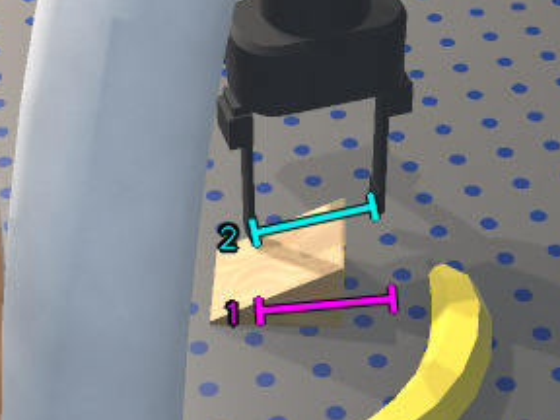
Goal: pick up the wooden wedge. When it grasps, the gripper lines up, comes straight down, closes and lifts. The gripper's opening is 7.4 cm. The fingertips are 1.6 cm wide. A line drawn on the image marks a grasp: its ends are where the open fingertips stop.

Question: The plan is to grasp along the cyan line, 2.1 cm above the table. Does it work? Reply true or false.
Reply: false
